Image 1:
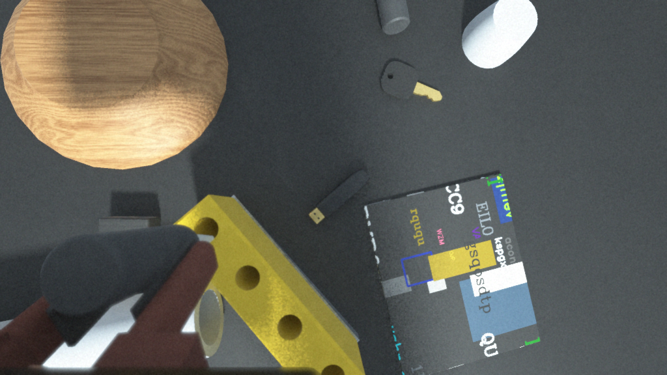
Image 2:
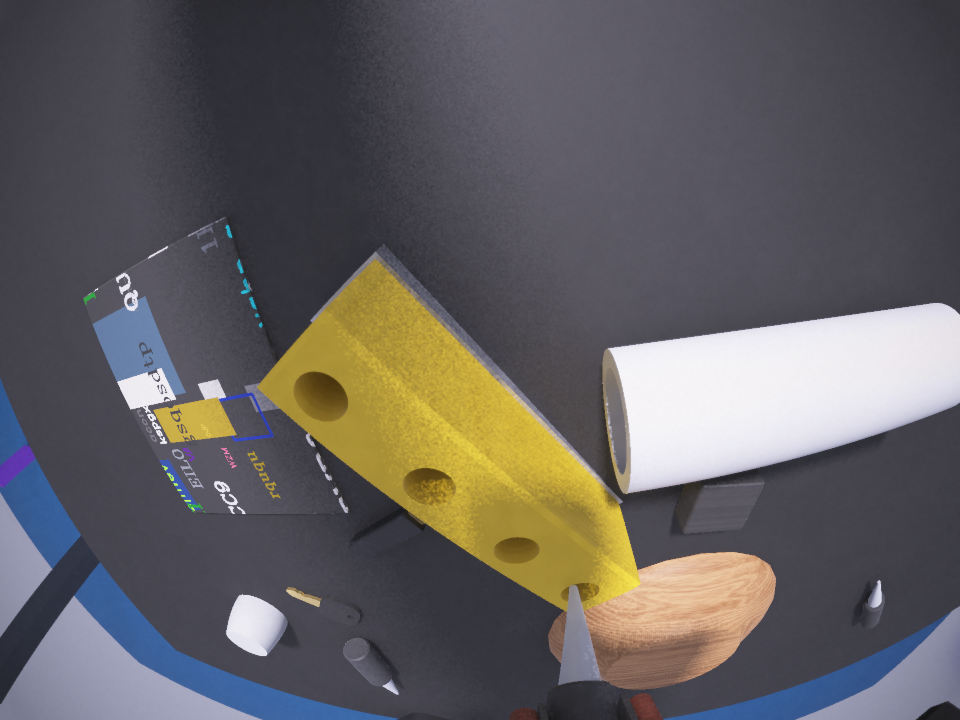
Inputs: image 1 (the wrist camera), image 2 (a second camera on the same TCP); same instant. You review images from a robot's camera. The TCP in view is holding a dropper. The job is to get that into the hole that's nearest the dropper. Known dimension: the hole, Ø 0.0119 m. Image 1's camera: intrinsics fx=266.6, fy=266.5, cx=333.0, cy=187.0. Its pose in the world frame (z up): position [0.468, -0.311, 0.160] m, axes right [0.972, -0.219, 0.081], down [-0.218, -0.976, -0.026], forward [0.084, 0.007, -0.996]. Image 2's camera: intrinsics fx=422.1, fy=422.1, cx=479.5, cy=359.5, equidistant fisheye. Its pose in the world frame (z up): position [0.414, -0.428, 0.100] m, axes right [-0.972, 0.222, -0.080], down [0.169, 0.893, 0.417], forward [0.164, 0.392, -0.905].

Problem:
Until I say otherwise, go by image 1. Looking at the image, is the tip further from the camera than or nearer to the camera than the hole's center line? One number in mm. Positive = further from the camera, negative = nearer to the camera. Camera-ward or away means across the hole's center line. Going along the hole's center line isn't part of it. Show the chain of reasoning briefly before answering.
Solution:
Image 1: tip at (211, 238), hole at (206, 229)
Image 2: tip at (573, 587), hole at (580, 593)
Let g be the gap along the axis, d the offset away from image 1's camera, and s the offset downward in image 1
s ≈ 4.6 mm
In image 1 it looks -1.8 mm out along the axis: 0.4 g + 0.91 d - 0.04 s = -1.8
In image 2 it looks -2.1 mm out along the axis: 0.87 g + 0.02 d - 0.49 s = -2.1
Solving: g = 0.2 mm, d = -1.9 mm
So: -1.9
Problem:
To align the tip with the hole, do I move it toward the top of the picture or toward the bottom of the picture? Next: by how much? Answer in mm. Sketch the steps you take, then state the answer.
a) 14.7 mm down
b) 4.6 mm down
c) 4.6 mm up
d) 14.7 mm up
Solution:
Tip at (211, 238), hole at (206, 229)
Gap along the axis ≈ 0.2 mm
Pushed straight in, it lands at (211, 238)
Its miss has a component of 9.6 px toward the bottom of the picture
Scale that way ≈ 2.07 px/mm
Offset = 9.6 / 2.07 = 4.6 mm
So: c
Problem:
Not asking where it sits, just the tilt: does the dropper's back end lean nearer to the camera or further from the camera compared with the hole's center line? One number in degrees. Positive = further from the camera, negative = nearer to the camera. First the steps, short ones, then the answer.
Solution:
Tip at (211, 238)
50 mm back along its center line: (147, 256)
If it were straight, that would be at (139, 256)
The difference has a component of 7.2 px nearer to the camera
At about 3.5 px/mm, that's 7.2 / 3.5 = 2.1 mm
Its back end leans asin(2.1 / 50) = 2° that way, so its tip points further from the camera
So: -2
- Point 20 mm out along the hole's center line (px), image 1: (184, 233)
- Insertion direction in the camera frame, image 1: [-0.03, 0.08, 1.00]
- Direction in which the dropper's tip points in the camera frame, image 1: [-0.07, 0.08, 0.99]
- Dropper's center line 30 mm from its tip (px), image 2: (579, 681)
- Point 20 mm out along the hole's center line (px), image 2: (588, 651)
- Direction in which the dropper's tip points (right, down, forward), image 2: [0.07, -0.46, 0.88]
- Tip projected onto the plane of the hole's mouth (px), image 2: (573, 586)
